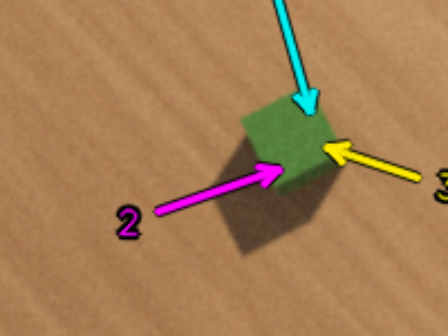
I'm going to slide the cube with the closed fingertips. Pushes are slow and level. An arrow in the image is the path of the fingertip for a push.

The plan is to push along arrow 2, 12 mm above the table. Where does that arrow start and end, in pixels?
From [158, 211] to [278, 169]

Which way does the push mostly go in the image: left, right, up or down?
right

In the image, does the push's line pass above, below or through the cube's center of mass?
Below it

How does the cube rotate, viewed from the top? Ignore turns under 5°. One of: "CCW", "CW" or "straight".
CCW
